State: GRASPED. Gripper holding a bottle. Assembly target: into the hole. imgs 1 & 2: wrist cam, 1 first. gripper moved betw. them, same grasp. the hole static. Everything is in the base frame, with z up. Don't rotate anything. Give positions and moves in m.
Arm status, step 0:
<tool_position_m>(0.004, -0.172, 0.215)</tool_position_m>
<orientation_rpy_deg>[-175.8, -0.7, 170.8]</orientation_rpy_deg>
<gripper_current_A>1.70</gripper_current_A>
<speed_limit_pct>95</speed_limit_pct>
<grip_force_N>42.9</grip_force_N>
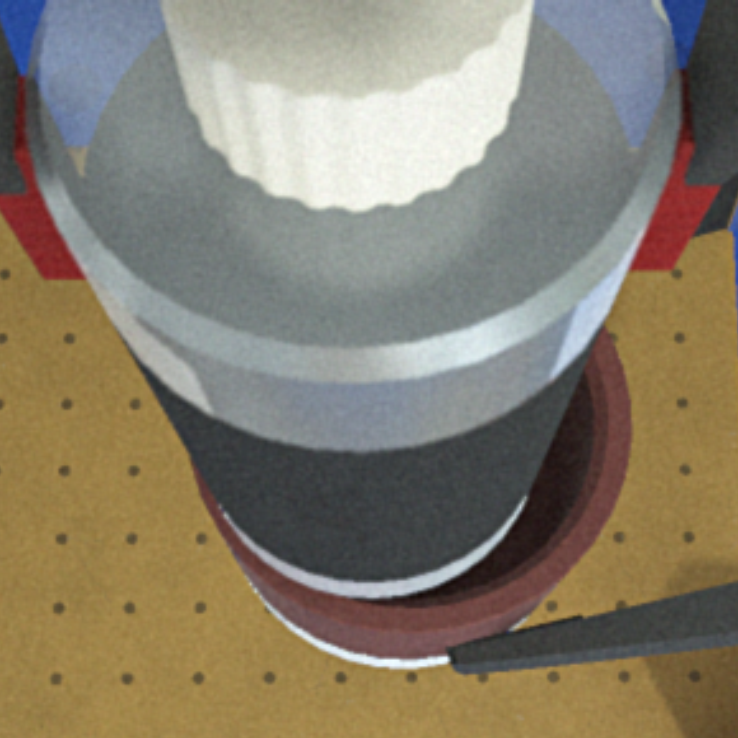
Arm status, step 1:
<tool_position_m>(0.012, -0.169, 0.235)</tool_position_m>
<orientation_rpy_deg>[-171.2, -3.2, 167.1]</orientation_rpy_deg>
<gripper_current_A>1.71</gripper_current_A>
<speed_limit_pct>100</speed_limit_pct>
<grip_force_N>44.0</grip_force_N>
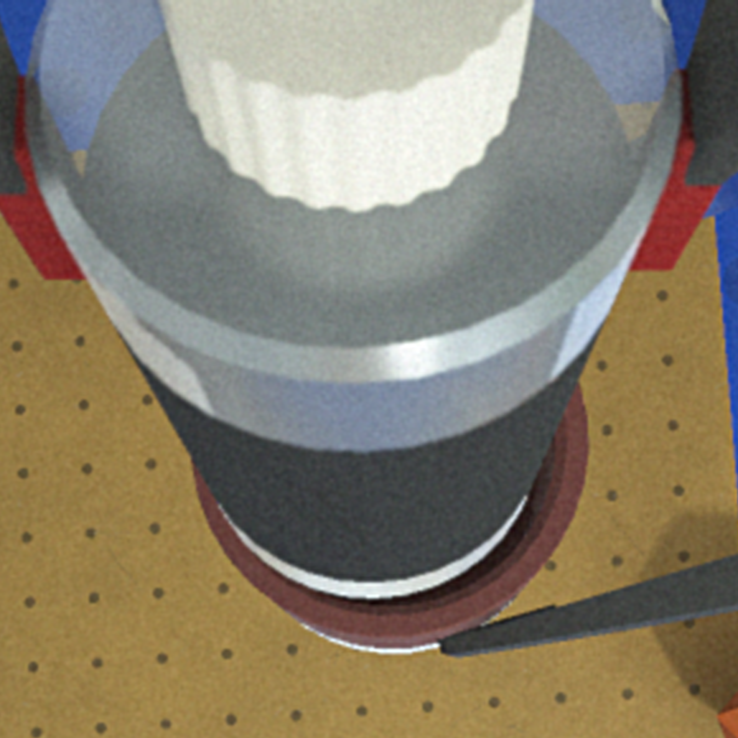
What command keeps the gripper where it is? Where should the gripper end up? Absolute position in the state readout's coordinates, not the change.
(0.012, -0.169, 0.235)
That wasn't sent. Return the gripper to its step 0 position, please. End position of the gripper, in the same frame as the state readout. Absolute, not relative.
(0.004, -0.172, 0.215)
